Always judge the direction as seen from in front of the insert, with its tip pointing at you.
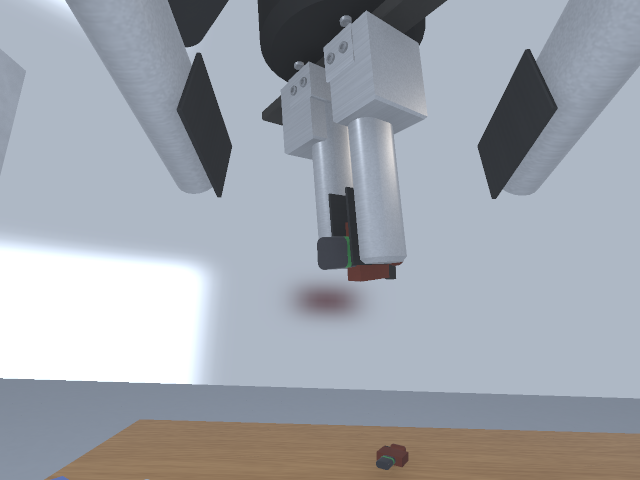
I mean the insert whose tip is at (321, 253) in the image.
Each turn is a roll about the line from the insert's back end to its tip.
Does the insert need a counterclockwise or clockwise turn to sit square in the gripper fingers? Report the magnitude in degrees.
counterclockwise, 6.8 degrees
